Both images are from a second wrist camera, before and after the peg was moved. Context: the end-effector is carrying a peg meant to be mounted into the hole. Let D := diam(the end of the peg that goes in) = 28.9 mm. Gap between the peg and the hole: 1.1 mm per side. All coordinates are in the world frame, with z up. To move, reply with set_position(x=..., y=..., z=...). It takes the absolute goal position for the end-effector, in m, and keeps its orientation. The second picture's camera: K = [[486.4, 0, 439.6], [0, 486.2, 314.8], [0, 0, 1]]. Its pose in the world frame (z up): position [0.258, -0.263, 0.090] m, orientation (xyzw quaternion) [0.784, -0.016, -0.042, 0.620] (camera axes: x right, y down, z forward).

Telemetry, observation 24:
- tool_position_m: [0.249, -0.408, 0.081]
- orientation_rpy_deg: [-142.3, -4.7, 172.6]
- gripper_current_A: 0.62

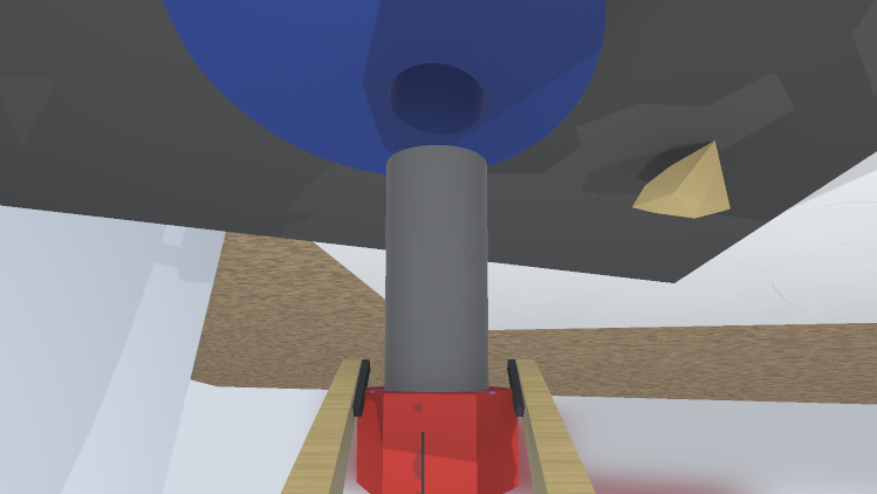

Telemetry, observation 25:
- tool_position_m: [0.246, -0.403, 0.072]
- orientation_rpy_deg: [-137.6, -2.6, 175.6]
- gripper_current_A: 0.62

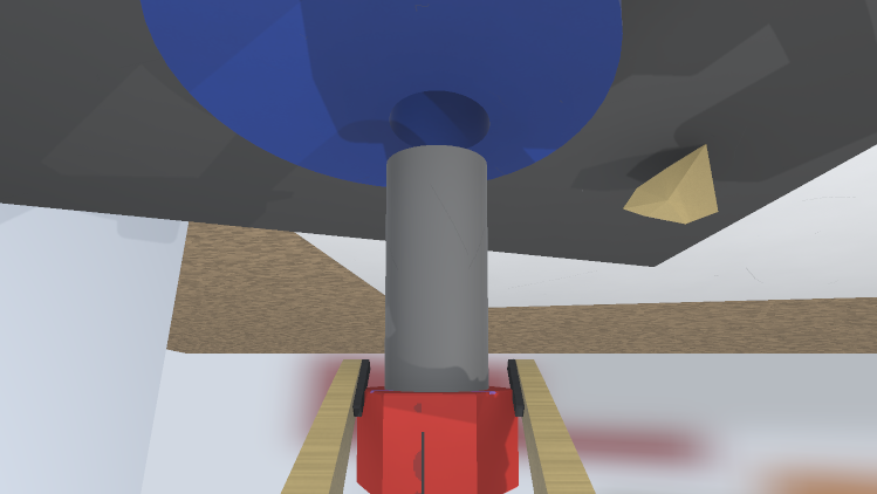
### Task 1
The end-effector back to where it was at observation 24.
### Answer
set_position(x=0.249, y=-0.408, z=0.081)

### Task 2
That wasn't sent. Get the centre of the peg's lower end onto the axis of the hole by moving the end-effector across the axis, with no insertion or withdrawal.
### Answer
set_position(x=0.246, y=-0.409, z=0.072)

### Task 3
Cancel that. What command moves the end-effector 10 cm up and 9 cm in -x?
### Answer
set_position(x=0.156, y=-0.403, z=0.172)
